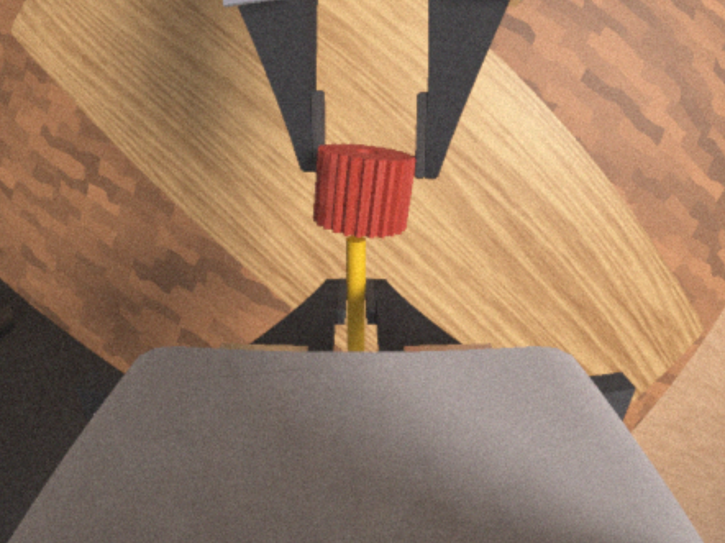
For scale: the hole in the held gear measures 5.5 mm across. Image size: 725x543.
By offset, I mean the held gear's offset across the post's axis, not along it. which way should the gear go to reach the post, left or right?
left

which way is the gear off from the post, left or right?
right

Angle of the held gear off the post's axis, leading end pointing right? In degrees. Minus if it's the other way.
-6

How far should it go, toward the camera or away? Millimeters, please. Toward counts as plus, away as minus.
-4.2 mm

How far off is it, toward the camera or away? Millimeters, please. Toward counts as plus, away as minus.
+4.2 mm

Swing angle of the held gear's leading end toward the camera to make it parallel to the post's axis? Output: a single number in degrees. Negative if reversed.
-1
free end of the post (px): [355, 238]
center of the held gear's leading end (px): [359, 221]
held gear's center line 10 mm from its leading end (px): [364, 182]
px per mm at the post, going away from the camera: 1.4
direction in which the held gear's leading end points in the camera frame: [-0.10, 0.92, 0.37]
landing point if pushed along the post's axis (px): [359, 245]
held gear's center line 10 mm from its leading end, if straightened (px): [359, 182]
